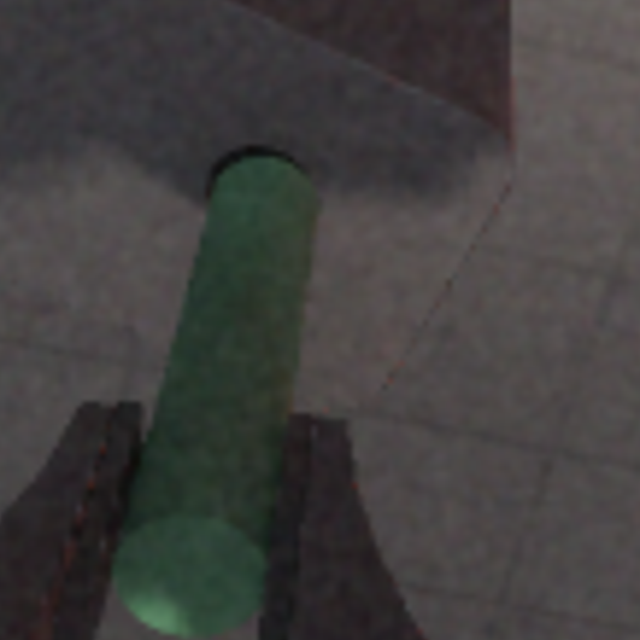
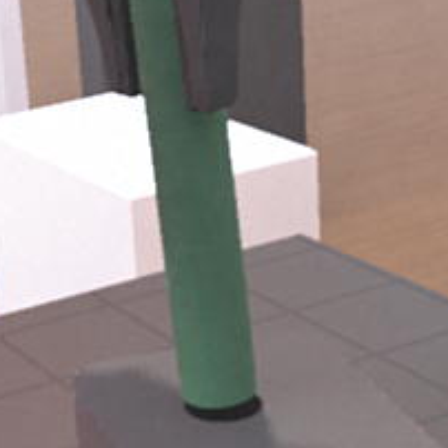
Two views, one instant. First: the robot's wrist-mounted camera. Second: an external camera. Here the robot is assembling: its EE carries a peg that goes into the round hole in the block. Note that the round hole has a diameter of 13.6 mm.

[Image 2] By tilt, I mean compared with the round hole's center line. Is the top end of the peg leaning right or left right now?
Left
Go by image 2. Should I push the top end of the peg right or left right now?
Right
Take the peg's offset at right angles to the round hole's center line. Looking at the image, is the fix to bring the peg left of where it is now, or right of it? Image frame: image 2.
The fix is to bring it right.
